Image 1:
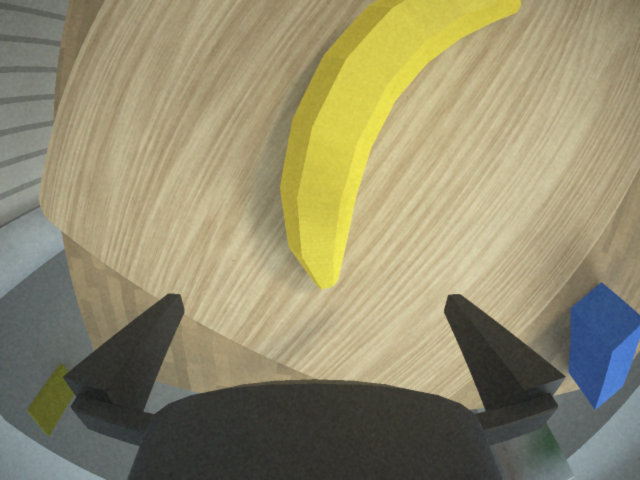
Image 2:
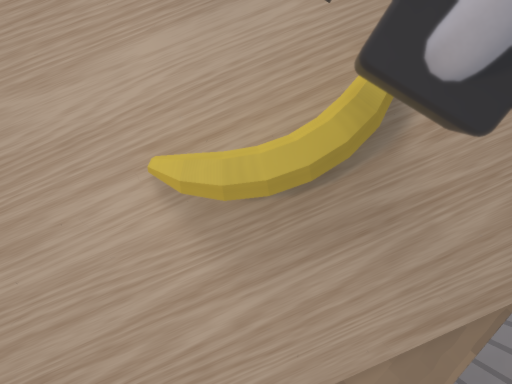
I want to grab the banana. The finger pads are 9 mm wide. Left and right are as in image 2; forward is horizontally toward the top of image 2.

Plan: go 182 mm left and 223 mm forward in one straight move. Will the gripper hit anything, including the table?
Yes
